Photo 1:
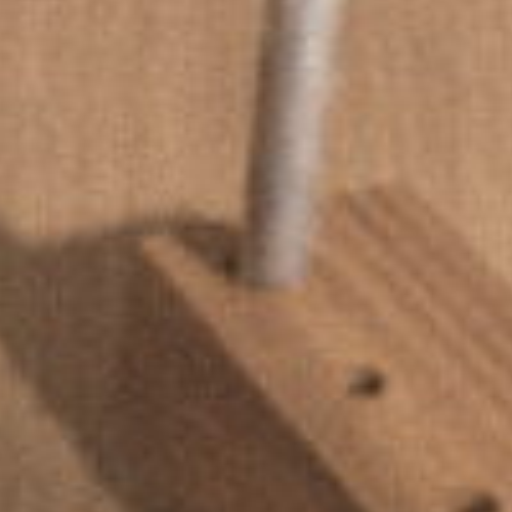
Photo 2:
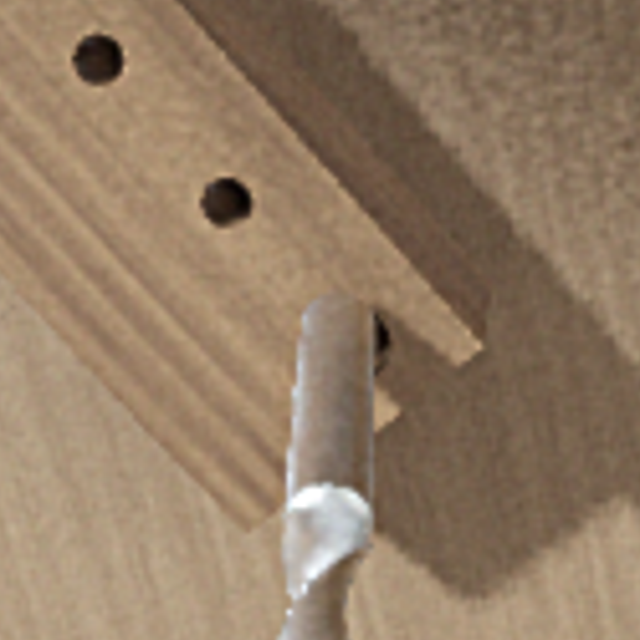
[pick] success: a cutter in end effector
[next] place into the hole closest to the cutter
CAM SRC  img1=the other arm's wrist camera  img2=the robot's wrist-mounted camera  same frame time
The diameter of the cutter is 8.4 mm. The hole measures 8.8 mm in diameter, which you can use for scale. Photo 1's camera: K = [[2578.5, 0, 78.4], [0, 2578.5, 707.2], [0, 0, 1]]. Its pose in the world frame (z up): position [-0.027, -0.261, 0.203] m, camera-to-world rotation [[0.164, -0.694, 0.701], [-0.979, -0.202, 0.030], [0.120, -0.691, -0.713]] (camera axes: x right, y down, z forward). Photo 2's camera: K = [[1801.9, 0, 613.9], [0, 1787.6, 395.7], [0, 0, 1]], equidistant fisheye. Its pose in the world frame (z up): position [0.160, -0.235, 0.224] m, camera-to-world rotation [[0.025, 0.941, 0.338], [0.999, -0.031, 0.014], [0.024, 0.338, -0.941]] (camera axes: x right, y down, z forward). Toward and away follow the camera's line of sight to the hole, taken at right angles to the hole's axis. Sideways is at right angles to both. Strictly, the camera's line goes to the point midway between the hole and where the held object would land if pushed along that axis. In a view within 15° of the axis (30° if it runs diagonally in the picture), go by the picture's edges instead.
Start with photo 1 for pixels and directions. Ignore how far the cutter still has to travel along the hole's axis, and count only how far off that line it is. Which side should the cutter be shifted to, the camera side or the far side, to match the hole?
The far side, 3.4 mm.
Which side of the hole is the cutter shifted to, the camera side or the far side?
The camera side, 3.4 mm.
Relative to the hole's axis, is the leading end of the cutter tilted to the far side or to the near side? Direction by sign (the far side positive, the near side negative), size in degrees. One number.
-8.4
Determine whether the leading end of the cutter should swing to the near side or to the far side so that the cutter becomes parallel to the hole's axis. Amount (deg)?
8.4° to the far side
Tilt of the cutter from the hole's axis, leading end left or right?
right
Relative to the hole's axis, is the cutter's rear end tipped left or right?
left
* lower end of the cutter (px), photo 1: (271, 274)
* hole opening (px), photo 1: (261, 266)
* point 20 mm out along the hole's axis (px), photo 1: (291, 121)
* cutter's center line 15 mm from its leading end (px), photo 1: (285, 153)
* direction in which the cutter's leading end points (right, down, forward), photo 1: [-0.06, 0.80, 0.60]
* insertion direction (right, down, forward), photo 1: [-0.12, 0.69, 0.71]
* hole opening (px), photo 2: (354, 344)
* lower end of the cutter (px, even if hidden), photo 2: (338, 321)
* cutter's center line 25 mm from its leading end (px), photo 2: (333, 426)
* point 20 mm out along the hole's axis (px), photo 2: (332, 402)
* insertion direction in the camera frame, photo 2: [-0.02, -0.34, 0.94]
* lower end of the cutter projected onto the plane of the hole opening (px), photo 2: (340, 317)
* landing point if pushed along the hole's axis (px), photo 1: (269, 285)
